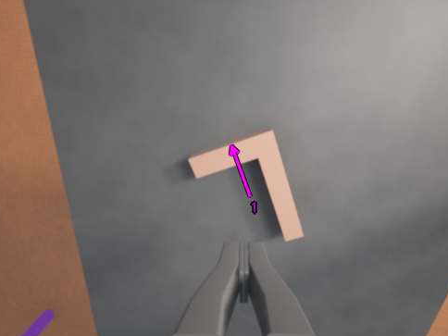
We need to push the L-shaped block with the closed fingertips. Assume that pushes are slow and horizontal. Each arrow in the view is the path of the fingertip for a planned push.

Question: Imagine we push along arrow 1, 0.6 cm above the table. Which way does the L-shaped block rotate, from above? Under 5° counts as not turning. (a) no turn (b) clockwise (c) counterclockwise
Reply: b
